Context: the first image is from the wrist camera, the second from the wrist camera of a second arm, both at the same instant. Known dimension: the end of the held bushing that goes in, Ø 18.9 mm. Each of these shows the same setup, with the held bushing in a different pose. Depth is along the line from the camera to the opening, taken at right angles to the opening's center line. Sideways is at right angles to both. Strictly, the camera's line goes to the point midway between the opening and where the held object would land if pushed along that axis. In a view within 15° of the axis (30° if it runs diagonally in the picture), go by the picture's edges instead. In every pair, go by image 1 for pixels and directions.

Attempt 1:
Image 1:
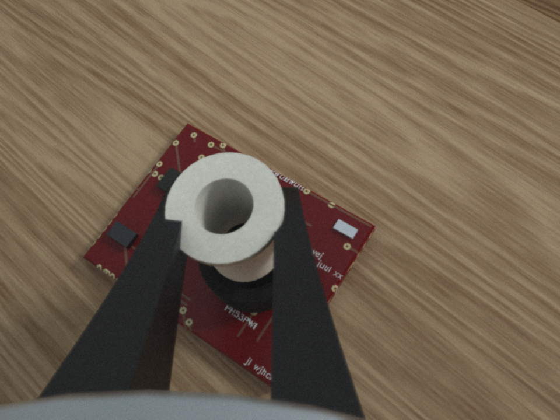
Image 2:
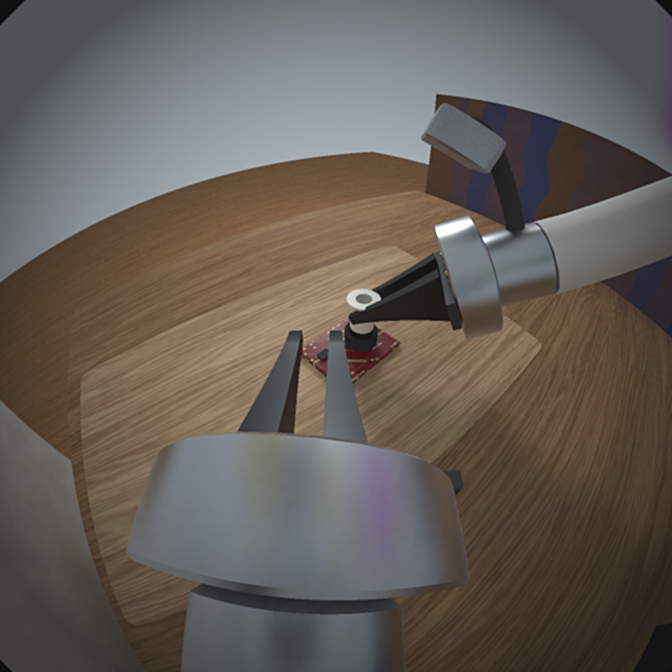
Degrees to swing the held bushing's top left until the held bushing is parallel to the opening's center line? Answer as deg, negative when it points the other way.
0

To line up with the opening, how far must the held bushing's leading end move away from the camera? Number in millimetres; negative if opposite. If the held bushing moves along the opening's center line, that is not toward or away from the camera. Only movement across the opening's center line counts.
0.0

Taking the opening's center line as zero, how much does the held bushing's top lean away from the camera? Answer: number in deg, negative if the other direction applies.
0
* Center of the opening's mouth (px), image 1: (249, 251)

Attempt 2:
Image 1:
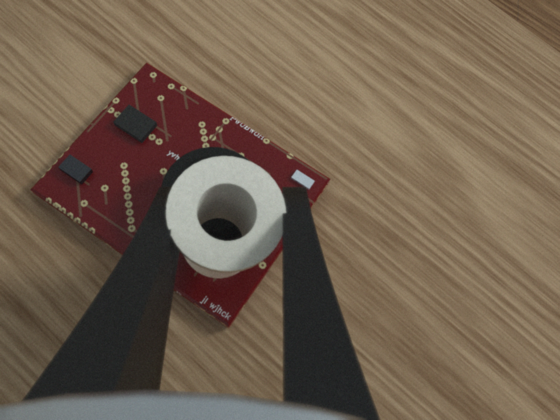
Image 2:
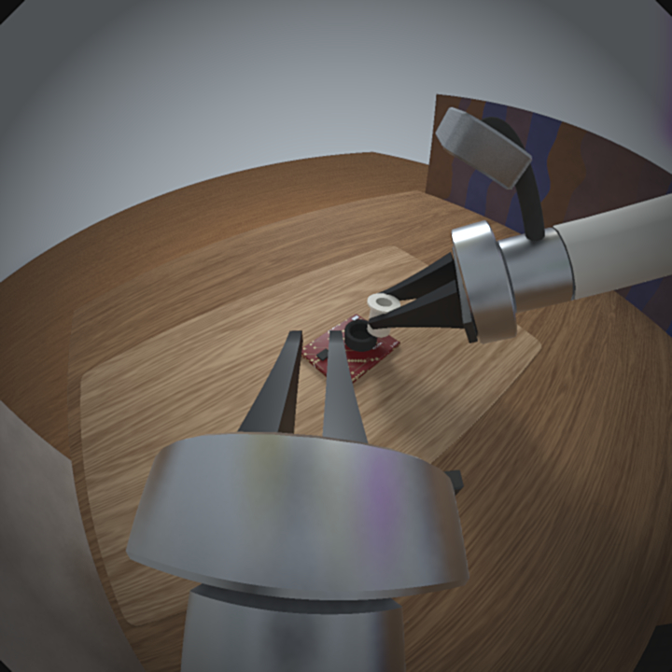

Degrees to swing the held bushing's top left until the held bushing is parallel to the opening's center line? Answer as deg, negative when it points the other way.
5

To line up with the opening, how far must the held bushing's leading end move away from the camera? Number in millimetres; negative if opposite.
14.2

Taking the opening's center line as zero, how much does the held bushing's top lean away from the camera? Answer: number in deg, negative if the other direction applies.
-3
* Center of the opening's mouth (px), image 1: (212, 192)

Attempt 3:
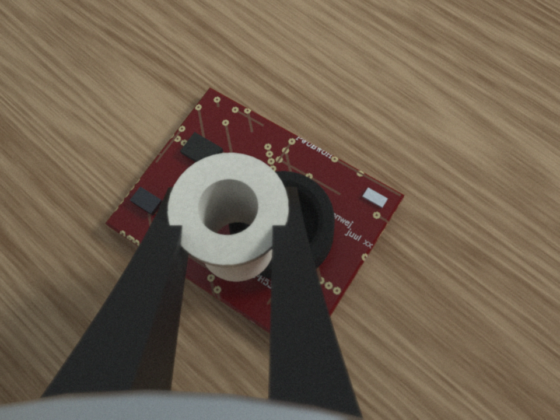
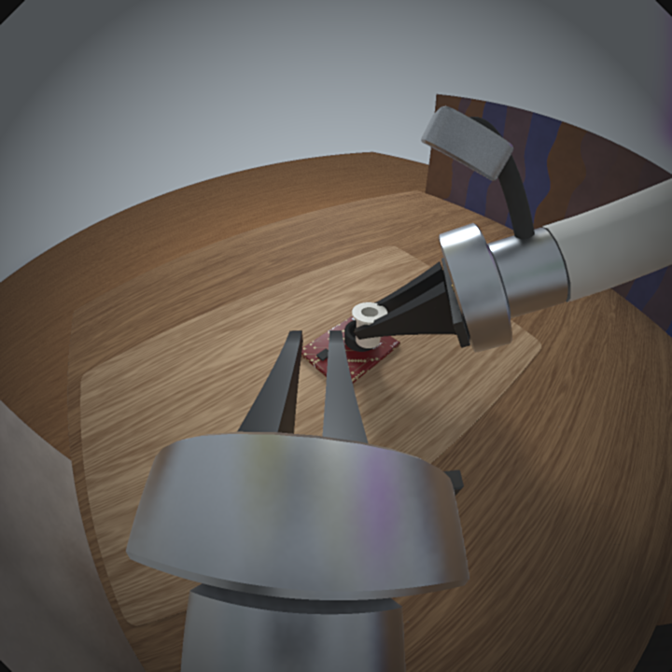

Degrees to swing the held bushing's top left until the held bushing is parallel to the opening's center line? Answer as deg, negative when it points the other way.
5

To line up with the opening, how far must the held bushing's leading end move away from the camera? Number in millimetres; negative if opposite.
2.8

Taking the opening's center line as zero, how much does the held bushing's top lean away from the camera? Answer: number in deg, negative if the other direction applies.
1
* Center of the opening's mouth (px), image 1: (281, 219)
